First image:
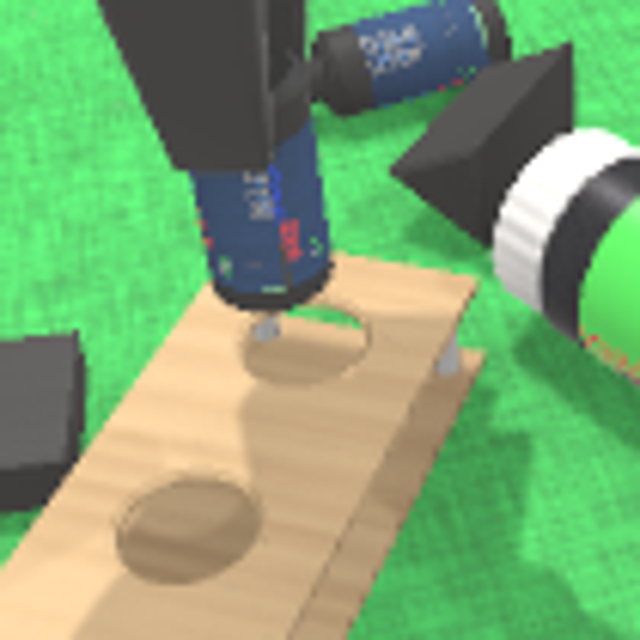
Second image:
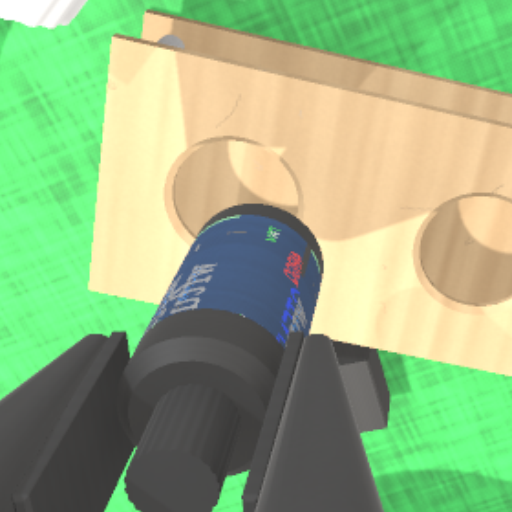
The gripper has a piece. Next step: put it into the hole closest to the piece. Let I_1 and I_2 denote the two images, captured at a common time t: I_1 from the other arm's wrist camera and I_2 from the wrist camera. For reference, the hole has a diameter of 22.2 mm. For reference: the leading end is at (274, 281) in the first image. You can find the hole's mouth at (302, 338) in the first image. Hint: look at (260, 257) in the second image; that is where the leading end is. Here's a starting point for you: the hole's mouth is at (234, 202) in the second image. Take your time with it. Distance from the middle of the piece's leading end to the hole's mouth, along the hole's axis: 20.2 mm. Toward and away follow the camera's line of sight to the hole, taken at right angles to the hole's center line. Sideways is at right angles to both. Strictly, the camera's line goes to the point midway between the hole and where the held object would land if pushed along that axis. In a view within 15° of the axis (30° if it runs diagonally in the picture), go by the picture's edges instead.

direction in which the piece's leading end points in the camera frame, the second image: [-0.01, -0.42, 0.91]
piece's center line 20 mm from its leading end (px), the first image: (257, 186)
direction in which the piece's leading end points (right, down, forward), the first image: [0.04, 0.82, 0.57]
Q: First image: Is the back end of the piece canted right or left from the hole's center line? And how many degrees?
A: 0°
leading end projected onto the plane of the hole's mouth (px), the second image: (281, 206)
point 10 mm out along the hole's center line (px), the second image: (221, 226)
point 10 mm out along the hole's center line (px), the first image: (295, 295)
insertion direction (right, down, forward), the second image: [0.00, -0.42, 0.91]
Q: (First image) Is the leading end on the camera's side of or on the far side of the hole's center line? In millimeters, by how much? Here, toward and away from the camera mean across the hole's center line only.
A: camera's side, 7.6 mm
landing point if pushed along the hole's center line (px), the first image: (289, 370)
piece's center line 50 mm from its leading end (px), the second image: (182, 460)
